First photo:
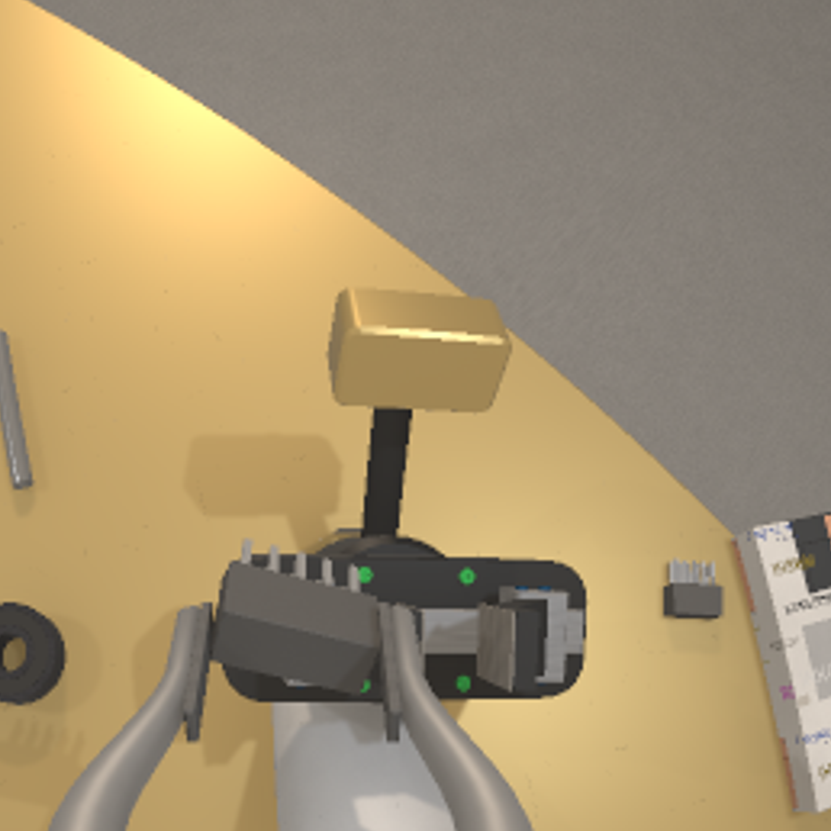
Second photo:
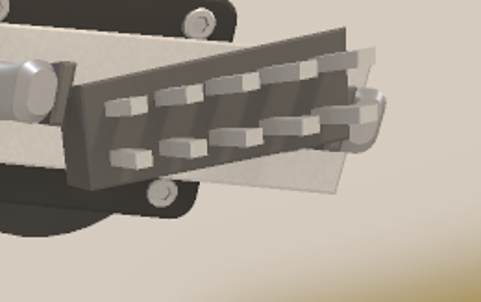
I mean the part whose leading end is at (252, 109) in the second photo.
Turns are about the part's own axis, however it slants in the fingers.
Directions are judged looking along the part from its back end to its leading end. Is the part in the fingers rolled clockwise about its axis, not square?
Yes

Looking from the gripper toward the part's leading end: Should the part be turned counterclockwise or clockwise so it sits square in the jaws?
Counterclockwise

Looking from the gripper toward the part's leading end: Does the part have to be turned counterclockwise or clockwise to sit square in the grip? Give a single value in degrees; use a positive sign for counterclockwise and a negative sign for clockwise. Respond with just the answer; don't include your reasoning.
17

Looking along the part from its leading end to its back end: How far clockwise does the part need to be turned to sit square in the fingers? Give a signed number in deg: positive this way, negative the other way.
17
